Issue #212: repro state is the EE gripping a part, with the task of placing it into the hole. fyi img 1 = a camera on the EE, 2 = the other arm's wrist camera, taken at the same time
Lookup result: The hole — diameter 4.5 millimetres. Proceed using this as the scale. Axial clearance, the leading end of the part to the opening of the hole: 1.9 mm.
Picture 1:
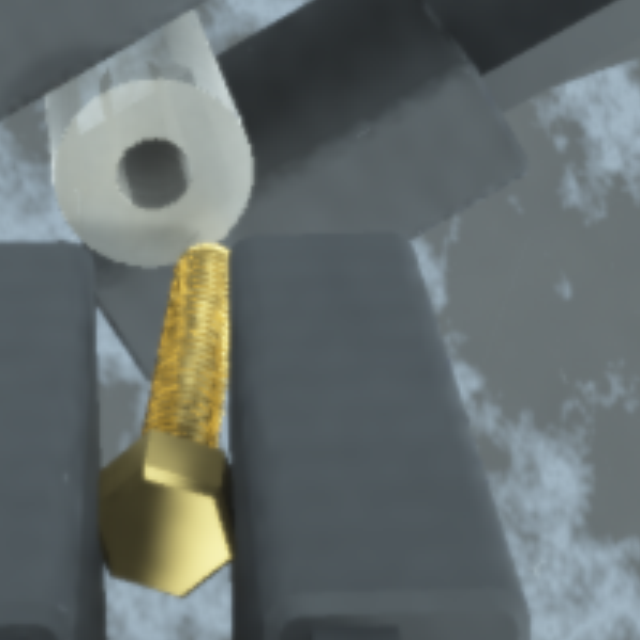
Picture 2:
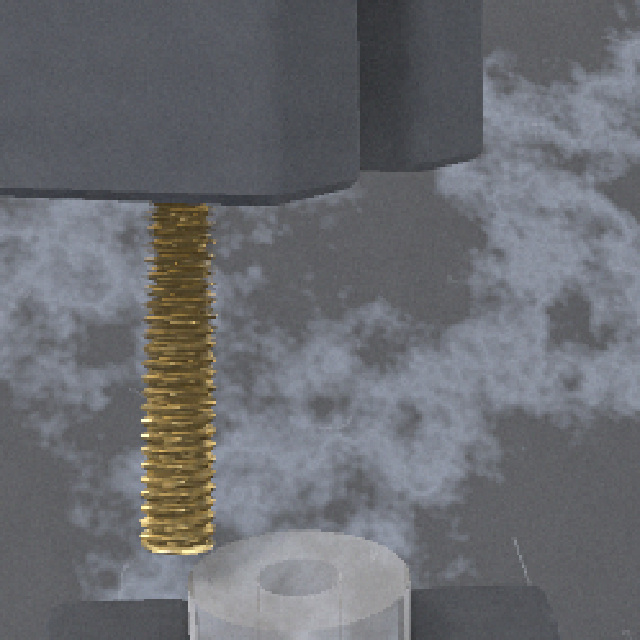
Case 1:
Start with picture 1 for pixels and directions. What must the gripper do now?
Tilt the part's tail end 12° right, pivoting on its tip. Move the part 1.5 mm left and 6.1 mm towards the camera. Then guide it straight in.
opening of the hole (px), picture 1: (154, 174)
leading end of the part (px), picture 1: (208, 272)
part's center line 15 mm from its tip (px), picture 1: (185, 407)
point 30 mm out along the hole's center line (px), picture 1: (216, 420)
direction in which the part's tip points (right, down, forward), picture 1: [0.09, -0.28, 0.96]
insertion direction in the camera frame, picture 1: [-0.11, -0.23, 0.97]
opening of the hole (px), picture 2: (298, 577)
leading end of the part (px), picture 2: (177, 546)
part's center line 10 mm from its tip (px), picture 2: (179, 357)
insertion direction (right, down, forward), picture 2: [0.02, 0.95, 0.32]
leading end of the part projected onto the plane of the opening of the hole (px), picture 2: (179, 579)
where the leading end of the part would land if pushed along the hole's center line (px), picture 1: (204, 259)

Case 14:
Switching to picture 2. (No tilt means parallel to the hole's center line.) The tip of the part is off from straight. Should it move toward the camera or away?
away

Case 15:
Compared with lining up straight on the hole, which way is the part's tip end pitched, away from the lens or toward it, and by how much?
Toward the lens, 11°
